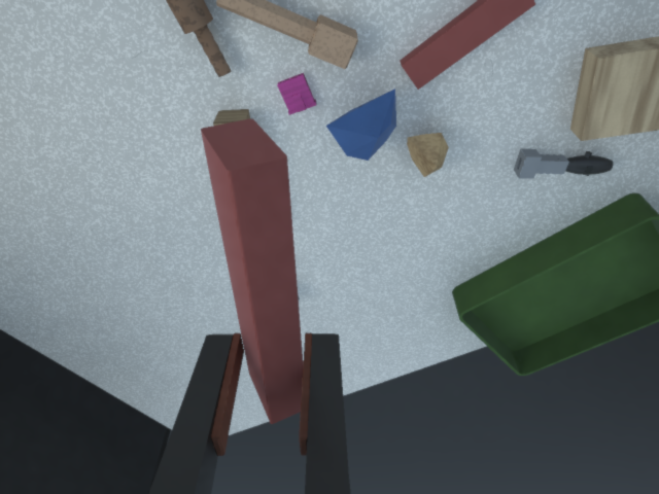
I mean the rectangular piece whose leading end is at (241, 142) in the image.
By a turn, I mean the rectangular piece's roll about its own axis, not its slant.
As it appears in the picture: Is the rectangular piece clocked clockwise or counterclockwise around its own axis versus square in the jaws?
counterclockwise
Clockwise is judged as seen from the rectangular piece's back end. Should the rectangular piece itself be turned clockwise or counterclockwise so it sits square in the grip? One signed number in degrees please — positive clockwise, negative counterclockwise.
-26
